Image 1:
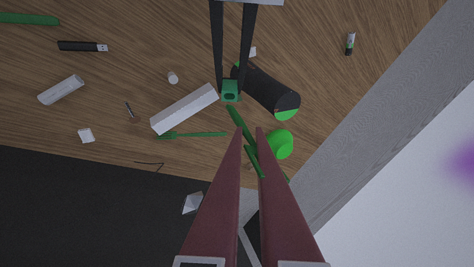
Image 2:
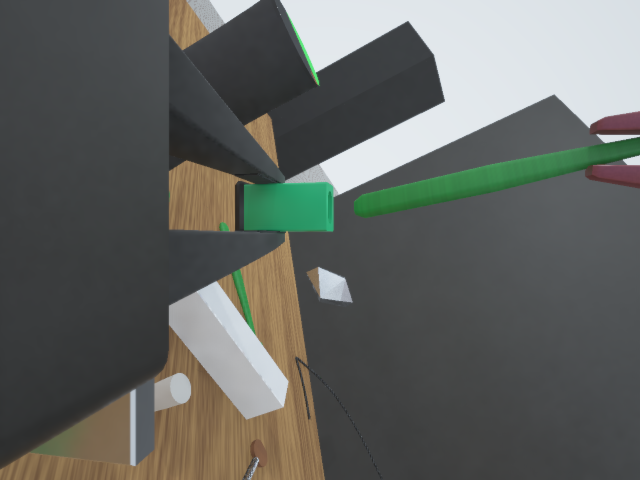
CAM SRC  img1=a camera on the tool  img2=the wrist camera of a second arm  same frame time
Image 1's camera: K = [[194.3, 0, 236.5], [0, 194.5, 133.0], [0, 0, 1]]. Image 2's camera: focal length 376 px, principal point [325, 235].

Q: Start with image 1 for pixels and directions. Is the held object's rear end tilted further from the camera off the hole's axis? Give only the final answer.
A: No

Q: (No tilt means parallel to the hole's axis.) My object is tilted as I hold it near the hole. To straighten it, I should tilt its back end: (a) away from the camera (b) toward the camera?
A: a

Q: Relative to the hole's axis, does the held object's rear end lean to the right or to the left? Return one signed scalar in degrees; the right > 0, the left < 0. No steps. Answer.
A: 10

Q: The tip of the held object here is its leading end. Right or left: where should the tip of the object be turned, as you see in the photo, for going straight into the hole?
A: right

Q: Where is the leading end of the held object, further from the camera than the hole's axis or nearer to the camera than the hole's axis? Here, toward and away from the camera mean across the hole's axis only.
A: Further

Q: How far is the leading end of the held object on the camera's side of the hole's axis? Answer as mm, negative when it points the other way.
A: -8.4

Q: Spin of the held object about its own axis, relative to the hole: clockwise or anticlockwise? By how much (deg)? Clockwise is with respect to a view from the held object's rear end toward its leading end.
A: Can't tell exactly from this view: probably between 26 degrees clockwise and 5 degrees anticlockwise. I'd look again from closer, or from another side.

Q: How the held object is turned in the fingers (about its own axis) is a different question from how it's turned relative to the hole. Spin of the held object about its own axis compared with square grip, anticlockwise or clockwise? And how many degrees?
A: Can't tell exactly from this view: somewhere between 39 degrees clockwise and 9 degrees clockwise. I'd look again from closer, or from another side.
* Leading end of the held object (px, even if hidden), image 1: [229, 106]
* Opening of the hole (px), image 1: [229, 96]
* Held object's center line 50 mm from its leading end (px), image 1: [237, 119]
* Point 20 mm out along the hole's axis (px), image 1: [229, 104]
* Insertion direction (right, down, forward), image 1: [-0.02, -0.61, 0.79]
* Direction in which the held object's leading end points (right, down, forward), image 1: [-0.20, -0.39, 0.90]
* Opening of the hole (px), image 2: [330, 207]
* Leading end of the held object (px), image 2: [355, 208]
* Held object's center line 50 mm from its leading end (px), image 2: [475, 182]
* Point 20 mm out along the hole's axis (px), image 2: [377, 206]
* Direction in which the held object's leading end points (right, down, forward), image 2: [-0.88, 0.17, 0.45]
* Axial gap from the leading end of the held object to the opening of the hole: 9.8 mm
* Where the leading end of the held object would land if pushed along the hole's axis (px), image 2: [333, 208]
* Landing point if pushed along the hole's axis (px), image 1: [229, 102]

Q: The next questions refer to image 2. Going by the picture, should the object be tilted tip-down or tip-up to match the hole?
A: tip-up

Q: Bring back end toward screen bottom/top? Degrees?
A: Toward screen bottom, 11°

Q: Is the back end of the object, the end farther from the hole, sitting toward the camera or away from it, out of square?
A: Toward the camera

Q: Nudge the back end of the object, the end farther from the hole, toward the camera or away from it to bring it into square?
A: Away from it
